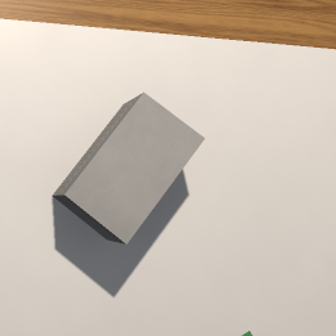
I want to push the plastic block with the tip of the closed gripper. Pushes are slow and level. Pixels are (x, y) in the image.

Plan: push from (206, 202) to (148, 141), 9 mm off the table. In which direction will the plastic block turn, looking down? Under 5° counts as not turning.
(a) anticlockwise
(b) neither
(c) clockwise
a
